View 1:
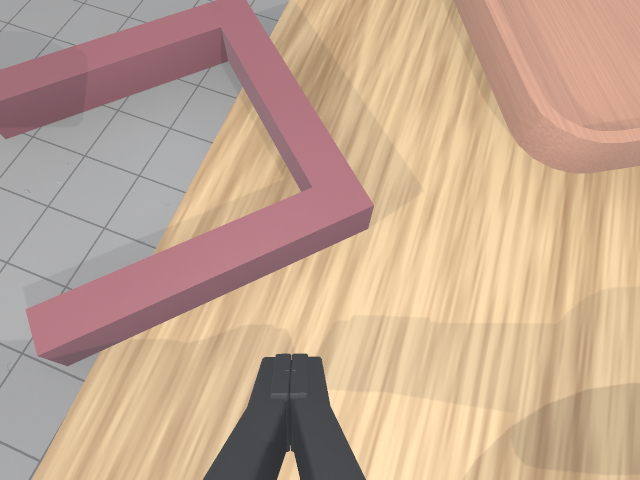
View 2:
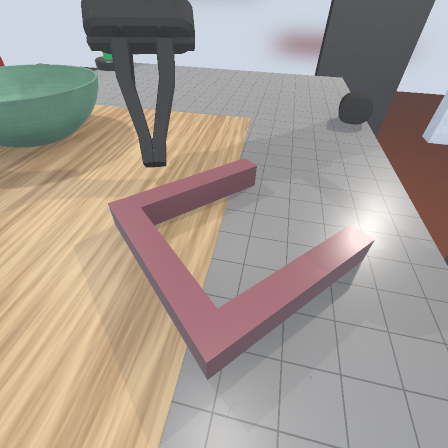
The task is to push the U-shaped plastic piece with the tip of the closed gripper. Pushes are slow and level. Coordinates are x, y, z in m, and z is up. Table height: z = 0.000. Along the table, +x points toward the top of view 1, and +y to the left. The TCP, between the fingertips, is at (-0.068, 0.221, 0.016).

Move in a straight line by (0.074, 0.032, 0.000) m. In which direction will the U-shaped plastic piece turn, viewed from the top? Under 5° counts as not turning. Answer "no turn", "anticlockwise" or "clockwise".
no turn

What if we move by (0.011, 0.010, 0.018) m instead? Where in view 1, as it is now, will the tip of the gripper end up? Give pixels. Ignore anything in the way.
(259, 337)

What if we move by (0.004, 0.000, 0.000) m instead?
(292, 369)

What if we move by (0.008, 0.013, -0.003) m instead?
(257, 358)
